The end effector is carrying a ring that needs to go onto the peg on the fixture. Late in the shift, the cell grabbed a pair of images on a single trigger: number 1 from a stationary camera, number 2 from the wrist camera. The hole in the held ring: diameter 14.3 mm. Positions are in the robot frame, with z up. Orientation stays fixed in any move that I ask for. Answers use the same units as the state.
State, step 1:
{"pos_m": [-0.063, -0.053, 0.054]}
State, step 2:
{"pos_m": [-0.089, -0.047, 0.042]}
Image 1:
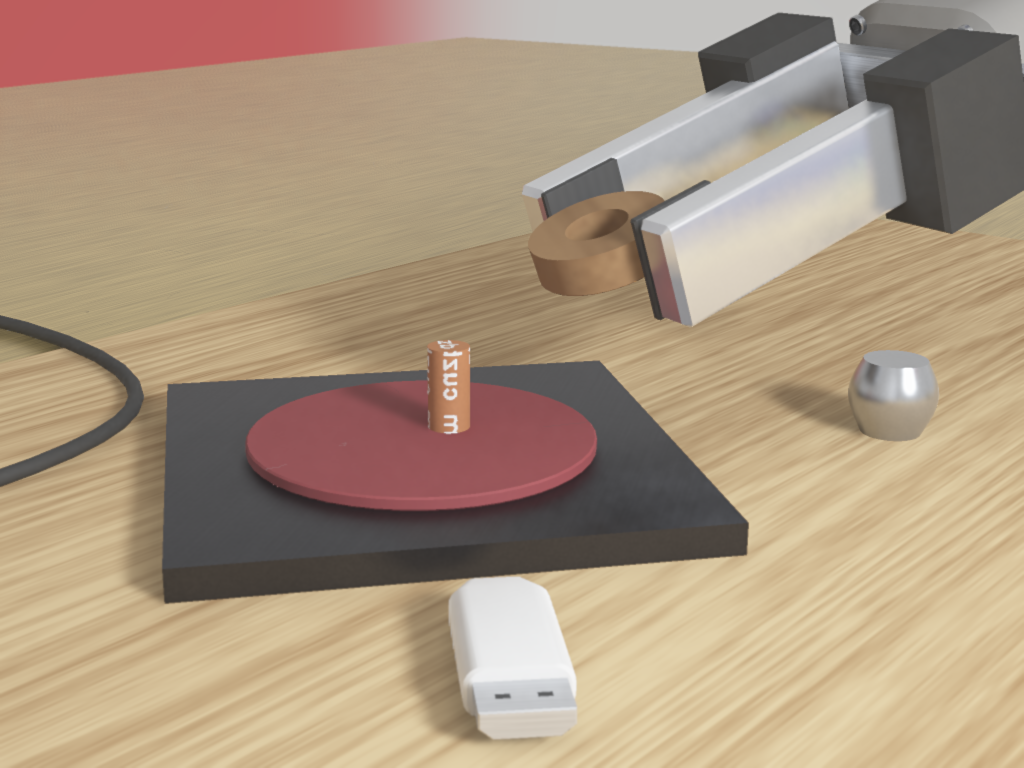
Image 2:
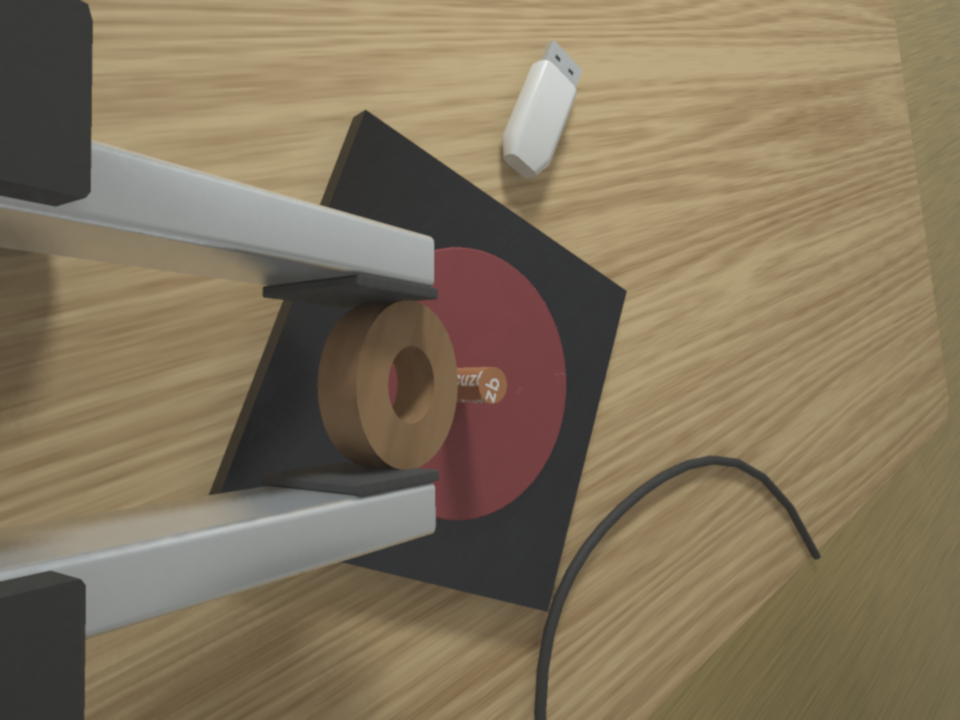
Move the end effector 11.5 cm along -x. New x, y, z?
[-0.204, -0.047, 0.042]
